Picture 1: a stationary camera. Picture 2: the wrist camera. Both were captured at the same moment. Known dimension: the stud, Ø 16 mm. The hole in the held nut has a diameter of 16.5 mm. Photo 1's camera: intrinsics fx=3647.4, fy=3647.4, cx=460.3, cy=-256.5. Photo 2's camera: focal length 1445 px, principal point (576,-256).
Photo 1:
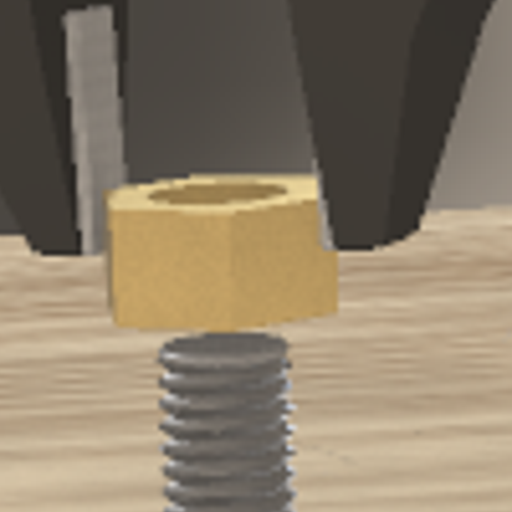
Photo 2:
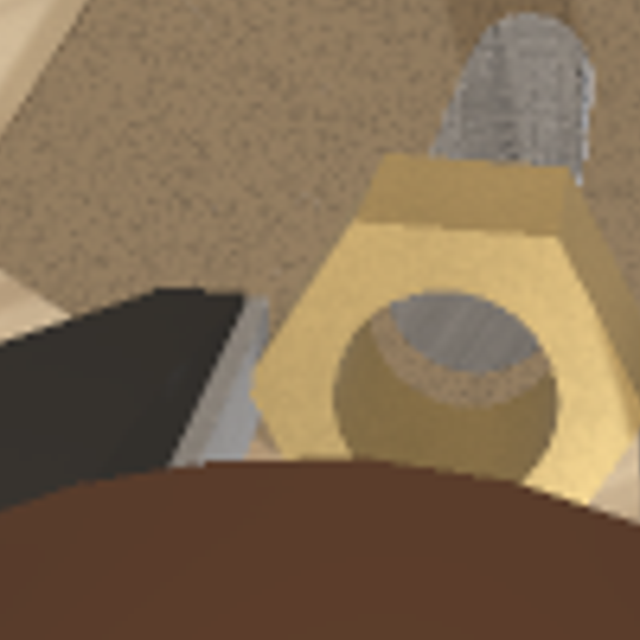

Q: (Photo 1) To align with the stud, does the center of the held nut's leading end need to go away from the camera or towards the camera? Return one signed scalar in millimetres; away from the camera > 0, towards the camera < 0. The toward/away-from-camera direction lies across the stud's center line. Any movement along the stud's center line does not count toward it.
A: 0.0
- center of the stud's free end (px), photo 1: (223,344)
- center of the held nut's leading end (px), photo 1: (221,309)
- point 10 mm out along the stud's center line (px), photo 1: (220,258)
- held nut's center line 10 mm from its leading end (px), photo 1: (218,224)
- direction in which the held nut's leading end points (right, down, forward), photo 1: [0.04, 1.00, 0.03]
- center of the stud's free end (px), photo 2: (474,288)
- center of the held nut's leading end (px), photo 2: (468,310)
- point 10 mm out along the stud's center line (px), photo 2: (458,348)
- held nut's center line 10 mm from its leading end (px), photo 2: (452,374)
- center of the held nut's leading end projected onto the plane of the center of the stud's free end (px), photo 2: (474,288)
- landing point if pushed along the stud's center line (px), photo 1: (223,344)
